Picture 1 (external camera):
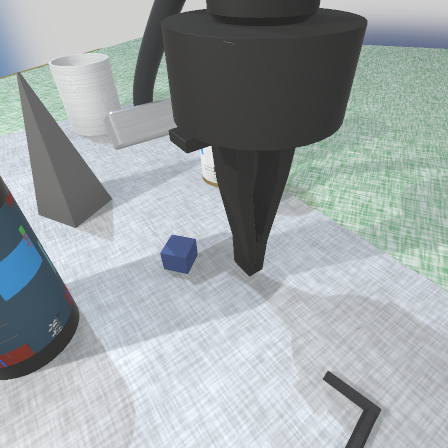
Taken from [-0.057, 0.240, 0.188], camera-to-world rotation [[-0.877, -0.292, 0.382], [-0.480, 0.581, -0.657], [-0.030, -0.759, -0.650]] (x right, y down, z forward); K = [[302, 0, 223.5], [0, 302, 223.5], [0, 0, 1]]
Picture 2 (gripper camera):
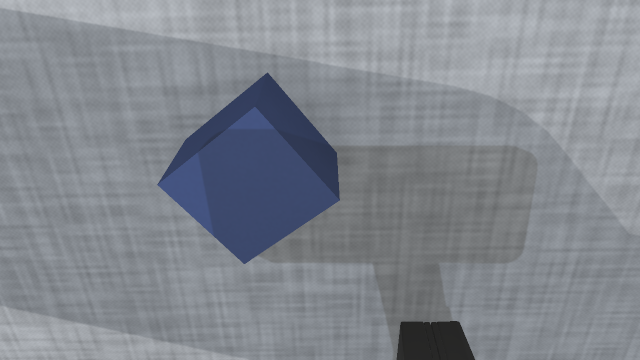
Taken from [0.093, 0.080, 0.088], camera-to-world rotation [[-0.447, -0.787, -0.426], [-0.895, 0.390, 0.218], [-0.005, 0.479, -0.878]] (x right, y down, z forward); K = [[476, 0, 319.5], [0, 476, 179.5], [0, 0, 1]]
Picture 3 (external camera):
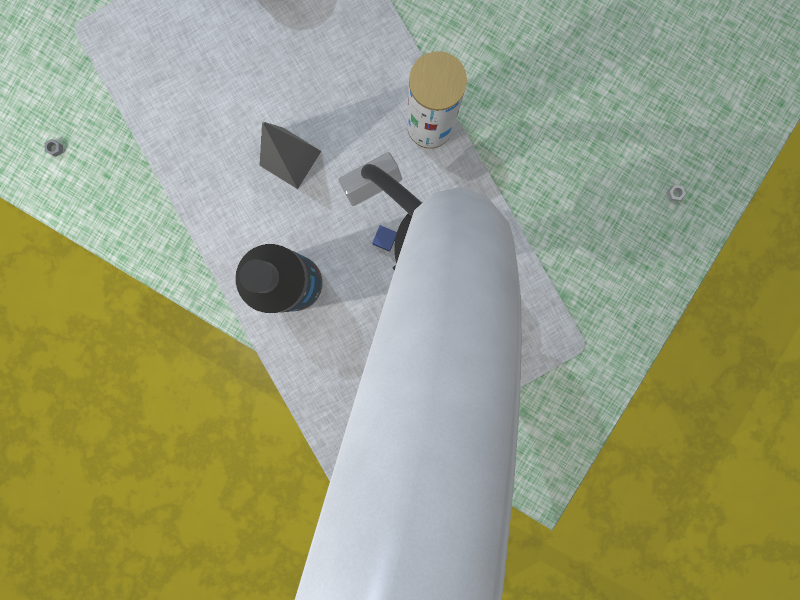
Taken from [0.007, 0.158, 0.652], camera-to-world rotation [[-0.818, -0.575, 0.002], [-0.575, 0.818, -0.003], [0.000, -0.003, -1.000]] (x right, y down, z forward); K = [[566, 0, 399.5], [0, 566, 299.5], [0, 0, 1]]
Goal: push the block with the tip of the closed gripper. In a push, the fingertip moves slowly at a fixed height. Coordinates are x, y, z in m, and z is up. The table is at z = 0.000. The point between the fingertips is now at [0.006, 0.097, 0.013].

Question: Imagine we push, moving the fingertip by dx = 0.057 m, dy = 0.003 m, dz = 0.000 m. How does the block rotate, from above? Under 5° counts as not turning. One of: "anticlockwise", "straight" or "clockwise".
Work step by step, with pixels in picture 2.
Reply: The push goes from [425, 352] to [294, 148].
In picture 2, it goes mostly up.
The center of mass is at [256, 167]. Projected to the push's height, it's at [253, 175].
The push's line passes right of the center of mass.
Pushing up, right of the center of mass, turns it counterclockwise.
Answer: anticlockwise

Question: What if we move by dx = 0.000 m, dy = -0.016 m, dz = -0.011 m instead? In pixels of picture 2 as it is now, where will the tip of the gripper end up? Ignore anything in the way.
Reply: [479, 295]
